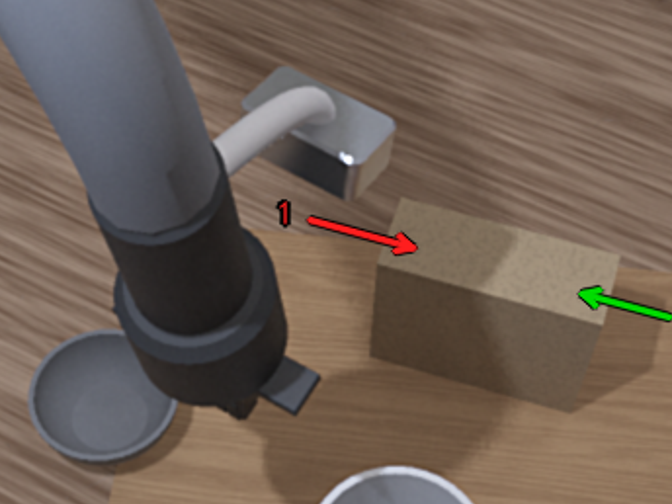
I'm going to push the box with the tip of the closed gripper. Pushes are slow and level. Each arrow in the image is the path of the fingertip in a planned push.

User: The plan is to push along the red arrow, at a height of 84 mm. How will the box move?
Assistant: It slides along with almost no turn.

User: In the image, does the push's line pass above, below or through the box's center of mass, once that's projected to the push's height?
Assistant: Through it
